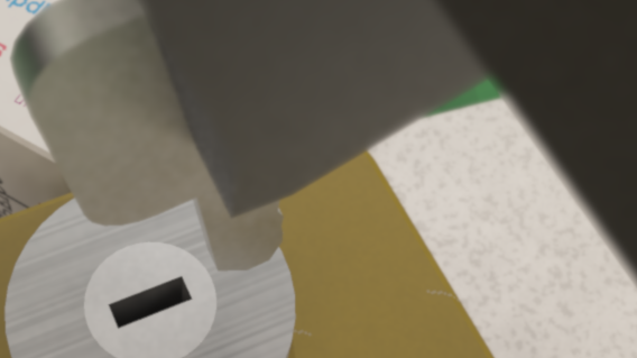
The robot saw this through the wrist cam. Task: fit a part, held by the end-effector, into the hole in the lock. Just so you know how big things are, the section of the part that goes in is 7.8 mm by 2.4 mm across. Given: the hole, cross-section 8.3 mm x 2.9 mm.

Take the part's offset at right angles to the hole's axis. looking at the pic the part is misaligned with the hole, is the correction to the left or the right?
to the left
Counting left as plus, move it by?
10.2 mm
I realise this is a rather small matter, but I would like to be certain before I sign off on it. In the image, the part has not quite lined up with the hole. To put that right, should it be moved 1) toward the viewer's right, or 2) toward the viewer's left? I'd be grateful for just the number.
2
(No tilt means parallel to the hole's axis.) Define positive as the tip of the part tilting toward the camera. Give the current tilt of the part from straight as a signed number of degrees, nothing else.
-4
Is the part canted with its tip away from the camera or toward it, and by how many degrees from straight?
Tip away from the camera, 4°
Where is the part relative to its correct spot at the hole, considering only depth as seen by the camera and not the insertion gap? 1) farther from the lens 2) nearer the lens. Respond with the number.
1
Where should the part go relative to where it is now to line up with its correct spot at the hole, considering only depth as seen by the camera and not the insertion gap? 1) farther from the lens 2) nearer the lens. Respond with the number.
2
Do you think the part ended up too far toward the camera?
No
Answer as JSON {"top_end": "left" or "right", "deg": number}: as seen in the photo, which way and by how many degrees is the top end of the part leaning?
{"top_end": "left", "deg": 7}
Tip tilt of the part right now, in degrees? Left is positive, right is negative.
-7°
